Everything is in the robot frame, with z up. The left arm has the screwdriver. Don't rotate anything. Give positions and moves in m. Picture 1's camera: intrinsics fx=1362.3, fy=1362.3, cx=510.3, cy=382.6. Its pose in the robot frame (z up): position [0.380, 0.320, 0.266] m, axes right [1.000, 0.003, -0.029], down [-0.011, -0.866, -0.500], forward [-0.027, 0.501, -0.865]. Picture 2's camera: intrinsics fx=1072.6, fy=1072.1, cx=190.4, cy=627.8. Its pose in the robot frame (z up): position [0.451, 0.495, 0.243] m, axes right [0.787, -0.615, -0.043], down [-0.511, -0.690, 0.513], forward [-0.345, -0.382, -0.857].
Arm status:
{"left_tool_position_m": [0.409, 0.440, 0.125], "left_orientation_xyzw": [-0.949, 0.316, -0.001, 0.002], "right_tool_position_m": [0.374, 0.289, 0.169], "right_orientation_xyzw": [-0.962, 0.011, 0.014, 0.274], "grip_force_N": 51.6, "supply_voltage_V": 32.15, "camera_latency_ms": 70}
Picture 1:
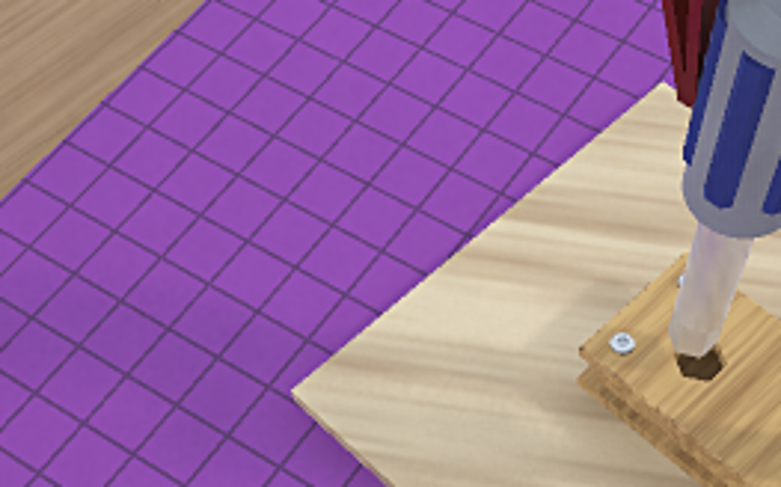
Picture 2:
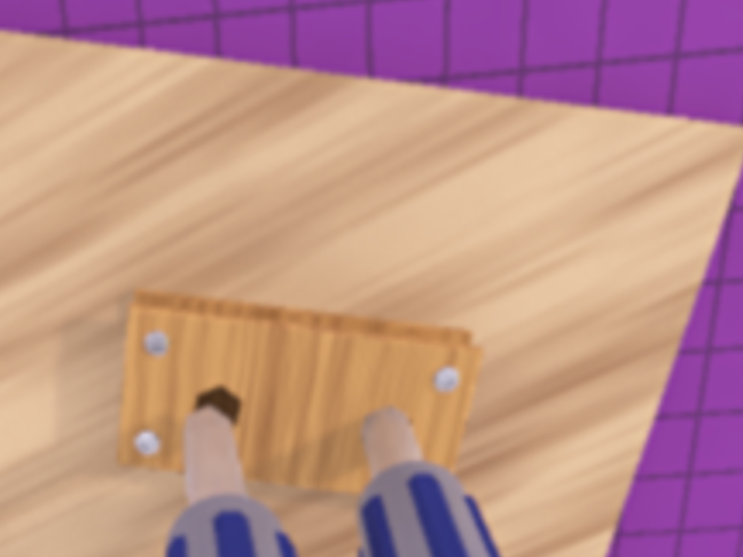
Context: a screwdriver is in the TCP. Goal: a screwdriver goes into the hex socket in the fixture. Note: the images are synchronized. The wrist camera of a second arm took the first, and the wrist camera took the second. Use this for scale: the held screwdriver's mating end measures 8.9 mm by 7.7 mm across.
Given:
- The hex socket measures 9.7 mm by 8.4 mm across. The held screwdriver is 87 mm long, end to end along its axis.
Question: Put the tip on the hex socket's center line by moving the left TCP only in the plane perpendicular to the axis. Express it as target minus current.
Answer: [0.002, 0.000, 0.000]
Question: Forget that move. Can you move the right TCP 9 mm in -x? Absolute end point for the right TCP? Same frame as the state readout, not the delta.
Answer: [0.365, 0.289, 0.169]
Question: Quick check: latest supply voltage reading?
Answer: 32.15 V
